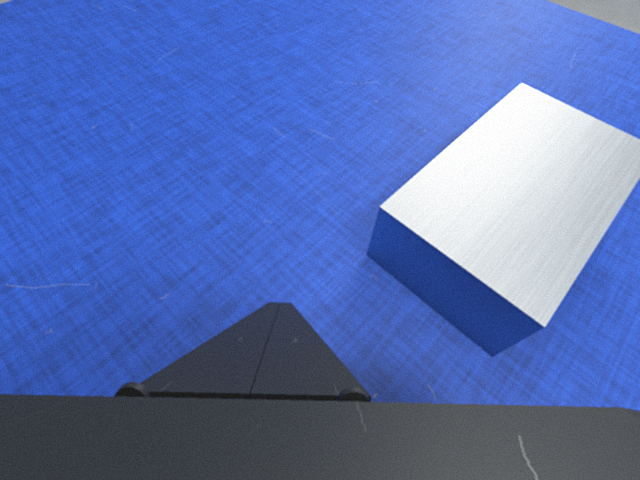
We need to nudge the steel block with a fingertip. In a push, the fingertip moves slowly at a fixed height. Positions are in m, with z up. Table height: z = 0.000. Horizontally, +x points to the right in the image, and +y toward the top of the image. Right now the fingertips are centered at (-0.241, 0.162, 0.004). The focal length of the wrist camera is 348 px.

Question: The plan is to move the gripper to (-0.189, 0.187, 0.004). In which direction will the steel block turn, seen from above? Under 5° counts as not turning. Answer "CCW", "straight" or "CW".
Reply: straight
